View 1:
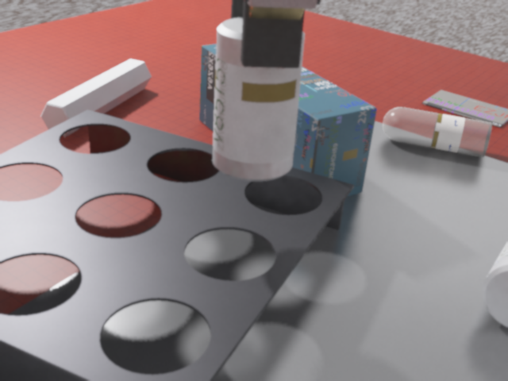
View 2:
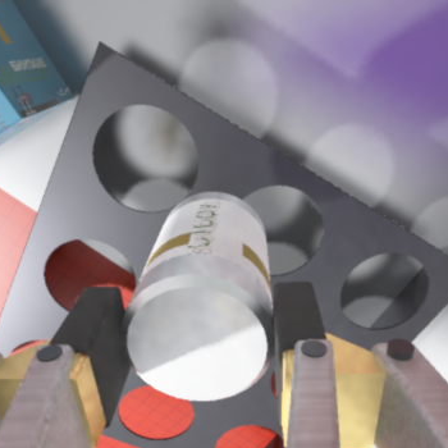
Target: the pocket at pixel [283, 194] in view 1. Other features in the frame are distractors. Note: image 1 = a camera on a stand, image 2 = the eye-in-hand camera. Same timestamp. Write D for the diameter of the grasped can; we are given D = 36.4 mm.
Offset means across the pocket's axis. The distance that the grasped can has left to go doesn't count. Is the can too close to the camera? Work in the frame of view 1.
Yes.
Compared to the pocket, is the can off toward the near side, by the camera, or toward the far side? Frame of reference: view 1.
Toward the near side, 29.1 mm.
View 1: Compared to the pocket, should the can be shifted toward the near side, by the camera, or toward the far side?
Toward the far side, 29.1 mm.
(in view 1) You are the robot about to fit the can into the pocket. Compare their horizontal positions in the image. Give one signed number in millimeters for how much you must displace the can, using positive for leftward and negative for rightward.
-16.4 mm
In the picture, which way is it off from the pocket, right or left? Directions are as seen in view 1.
left
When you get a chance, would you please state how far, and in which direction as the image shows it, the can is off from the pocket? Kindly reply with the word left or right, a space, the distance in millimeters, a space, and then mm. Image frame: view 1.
left 16.4 mm
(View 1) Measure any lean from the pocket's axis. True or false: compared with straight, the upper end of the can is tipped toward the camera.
False
